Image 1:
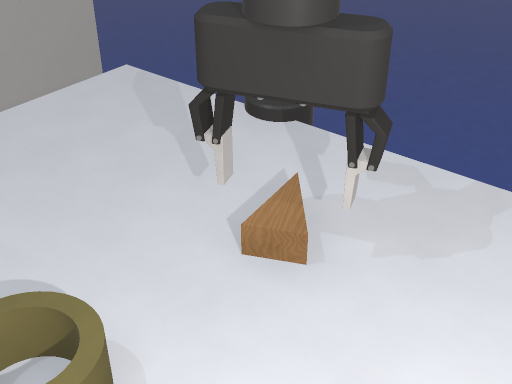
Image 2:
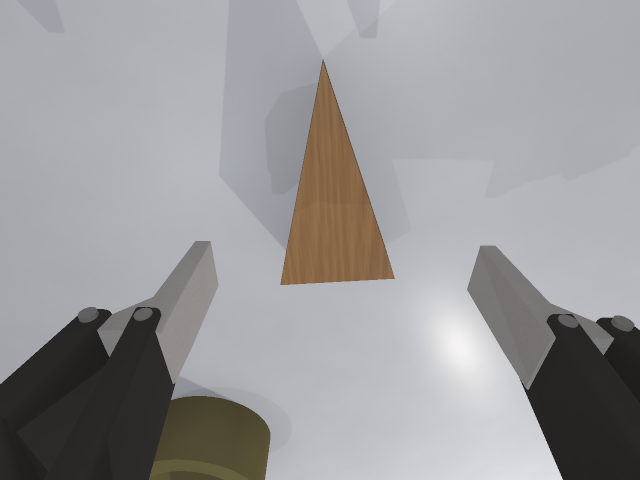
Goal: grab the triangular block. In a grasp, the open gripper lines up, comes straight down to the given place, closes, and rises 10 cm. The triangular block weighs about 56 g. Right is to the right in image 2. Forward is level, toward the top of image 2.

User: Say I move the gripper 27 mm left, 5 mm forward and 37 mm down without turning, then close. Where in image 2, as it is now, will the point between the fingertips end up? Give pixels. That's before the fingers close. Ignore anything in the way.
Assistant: (286, 213)

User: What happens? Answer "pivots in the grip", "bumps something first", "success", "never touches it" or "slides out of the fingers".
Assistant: success

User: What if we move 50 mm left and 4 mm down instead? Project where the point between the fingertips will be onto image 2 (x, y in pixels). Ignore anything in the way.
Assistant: (222, 261)

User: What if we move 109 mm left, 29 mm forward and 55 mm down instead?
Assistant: (125, 155)

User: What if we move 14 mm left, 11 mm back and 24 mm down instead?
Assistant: (311, 256)

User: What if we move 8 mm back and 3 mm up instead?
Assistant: (343, 287)

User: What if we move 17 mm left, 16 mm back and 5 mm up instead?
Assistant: (302, 305)

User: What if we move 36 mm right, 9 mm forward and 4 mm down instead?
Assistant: (432, 243)

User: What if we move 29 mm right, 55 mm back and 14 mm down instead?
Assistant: (393, 336)

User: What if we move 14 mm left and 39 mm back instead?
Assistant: (311, 335)
